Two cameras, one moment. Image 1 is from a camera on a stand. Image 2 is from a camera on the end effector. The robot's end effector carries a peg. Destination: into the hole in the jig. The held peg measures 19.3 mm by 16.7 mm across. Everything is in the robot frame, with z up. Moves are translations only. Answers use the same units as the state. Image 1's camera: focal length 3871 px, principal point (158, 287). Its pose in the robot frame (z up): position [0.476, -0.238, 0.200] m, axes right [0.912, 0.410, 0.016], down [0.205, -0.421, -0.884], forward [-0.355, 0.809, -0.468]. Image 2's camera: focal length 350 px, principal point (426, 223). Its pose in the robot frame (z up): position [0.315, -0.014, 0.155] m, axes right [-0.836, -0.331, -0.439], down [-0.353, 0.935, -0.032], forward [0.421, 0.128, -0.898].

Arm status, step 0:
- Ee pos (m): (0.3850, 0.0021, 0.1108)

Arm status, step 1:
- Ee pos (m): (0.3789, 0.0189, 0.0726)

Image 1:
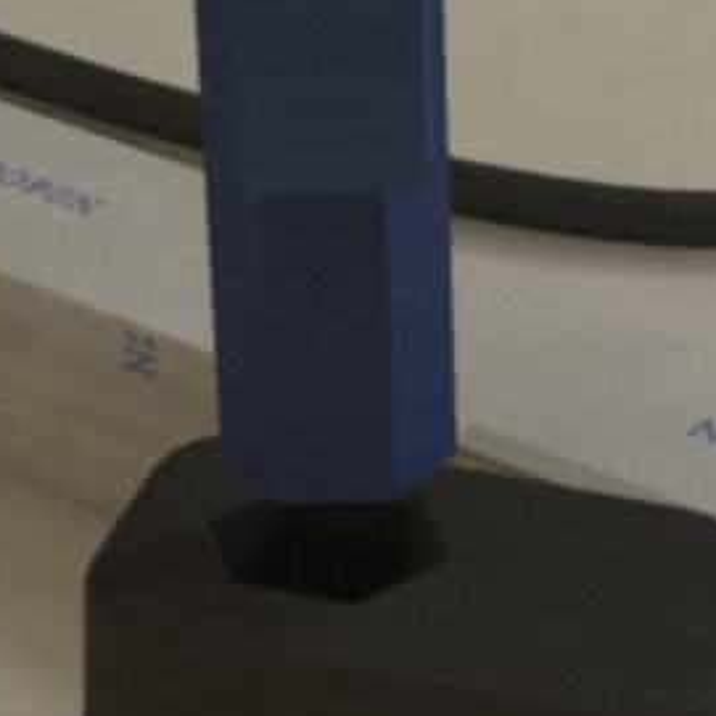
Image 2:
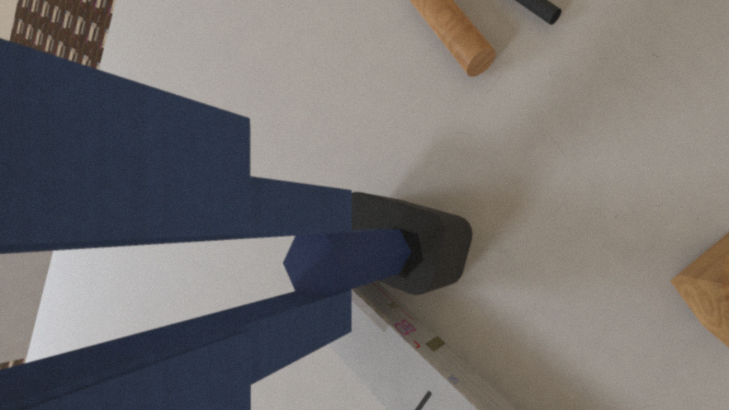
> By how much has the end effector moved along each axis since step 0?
(-0.0061, 0.0168, -0.0382)
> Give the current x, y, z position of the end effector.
(0.3789, 0.0189, 0.0726)
